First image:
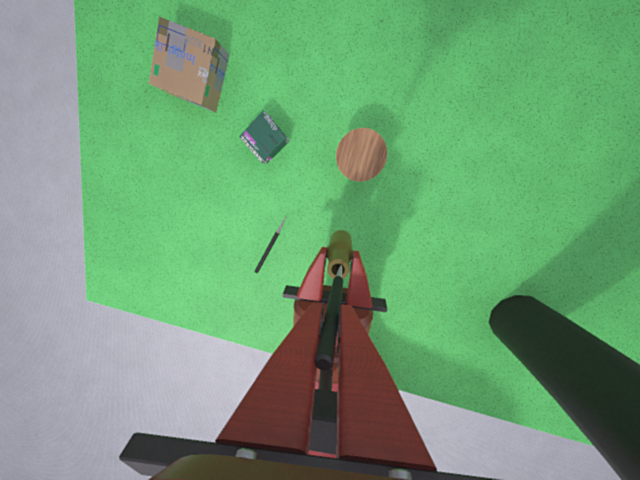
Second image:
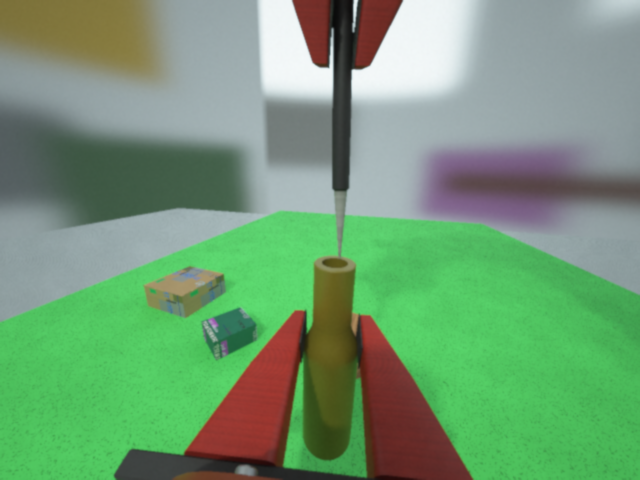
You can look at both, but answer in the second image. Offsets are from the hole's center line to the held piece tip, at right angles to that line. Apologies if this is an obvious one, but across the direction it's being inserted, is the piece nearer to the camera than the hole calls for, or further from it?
further

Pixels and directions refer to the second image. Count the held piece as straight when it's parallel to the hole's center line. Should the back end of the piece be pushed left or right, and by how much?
Right, 2°

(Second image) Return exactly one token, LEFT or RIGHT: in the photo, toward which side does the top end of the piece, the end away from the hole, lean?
LEFT

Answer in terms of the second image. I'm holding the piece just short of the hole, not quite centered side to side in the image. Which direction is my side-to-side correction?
Leftward.

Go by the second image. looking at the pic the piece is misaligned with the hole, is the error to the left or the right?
to the right
